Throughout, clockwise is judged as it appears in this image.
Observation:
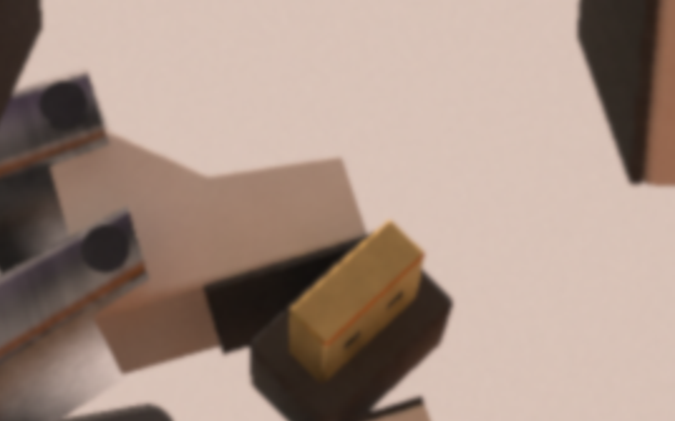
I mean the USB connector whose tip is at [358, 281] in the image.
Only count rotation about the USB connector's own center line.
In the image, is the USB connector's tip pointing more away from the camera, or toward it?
toward
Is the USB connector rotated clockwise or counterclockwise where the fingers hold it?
counterclockwise
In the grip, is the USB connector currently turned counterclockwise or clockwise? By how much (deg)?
27 degrees counterclockwise
